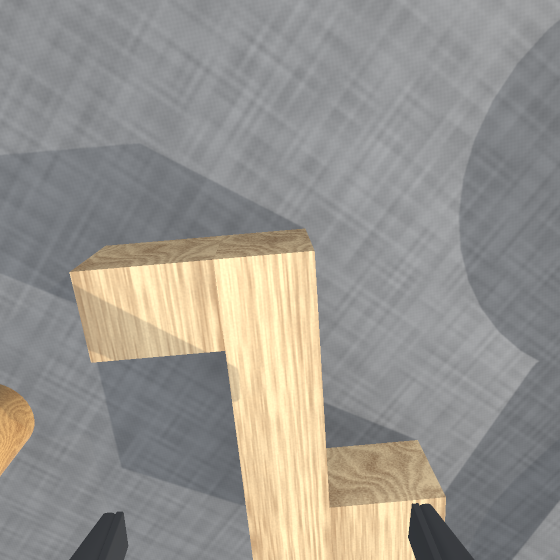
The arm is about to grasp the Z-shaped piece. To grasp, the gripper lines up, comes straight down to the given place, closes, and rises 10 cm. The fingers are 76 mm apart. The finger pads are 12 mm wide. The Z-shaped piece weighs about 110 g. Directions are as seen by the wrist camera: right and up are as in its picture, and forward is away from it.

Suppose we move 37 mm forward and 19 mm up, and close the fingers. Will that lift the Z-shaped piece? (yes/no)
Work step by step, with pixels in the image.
Open fingertips: (163, 416) and (380, 411)
Their height above the table: 18 mm
Way in: clear.
The fingers overlap it by 13 mm from their tips.
Width at the pads: 28 mm
Once gripped, the pads press on it head-on.
Weight: about 110 g
Center of mass: (279, 407), 1 mm horizontally from the middle of where it's gripped
The pads can hold that.
Answer: yes

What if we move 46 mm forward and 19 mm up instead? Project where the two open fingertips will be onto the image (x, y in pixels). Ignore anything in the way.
(169, 408) and (374, 404)

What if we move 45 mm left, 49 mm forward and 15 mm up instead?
(50, 416) and (253, 411)

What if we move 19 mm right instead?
(198, 528) and (480, 519)

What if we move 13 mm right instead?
(175, 528) and (457, 519)
